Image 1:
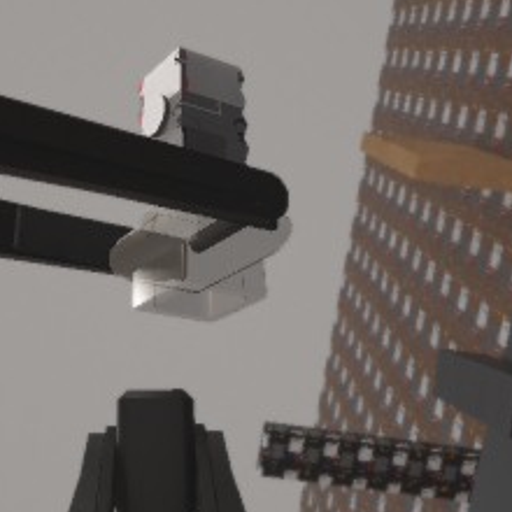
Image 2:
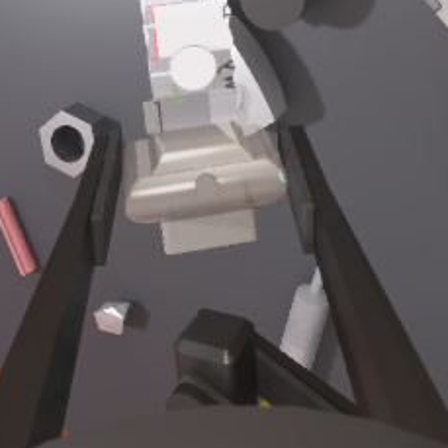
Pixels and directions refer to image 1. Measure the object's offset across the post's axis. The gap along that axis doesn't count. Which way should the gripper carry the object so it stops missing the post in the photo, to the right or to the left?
It should carry it to the left.
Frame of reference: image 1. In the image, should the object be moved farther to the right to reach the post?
No
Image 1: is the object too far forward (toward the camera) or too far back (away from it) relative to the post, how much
too far back, 5.1 mm
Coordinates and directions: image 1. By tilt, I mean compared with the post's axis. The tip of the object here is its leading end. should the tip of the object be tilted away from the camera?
yes
